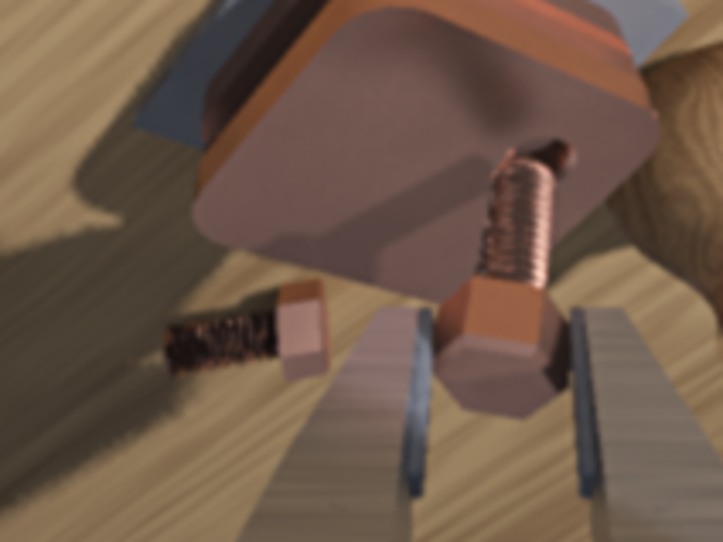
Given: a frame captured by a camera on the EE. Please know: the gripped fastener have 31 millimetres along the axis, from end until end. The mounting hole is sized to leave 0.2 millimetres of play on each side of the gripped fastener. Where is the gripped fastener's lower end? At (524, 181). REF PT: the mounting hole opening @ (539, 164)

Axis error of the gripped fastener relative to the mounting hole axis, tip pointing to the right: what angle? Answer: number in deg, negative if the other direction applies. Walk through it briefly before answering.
Tip at (524, 181)
30 mm back along its center line: (497, 374)
If it were straight, that would be at (571, 378)
The difference has a component of 70.6 px to the left
At about 8.04 px/mm, that's 70.6 / 8.04 = 8.8 mm
Its back end leans asin(8.8 / 30) = 17° that way, so its tip points to the right
Answer: 17
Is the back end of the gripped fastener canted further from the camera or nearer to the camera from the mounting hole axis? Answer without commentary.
Nearer
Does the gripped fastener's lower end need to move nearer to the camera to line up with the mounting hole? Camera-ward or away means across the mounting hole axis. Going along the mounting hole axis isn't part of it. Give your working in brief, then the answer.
Tip at (524, 181), mounting hole at (539, 164)
Gap along the axis ≈ 6.4 mm
Pushed straight in, it lands at (516, 148)
Its miss has a component of 21.4 px nearer to the camera
Scale that way ≈ 4.11 px/mm
Offset = 21.4 / 4.11 = 5.2 mm
Answer: No
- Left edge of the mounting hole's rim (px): (507, 172)
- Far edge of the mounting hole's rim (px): (544, 183)
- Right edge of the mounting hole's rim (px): (570, 155)
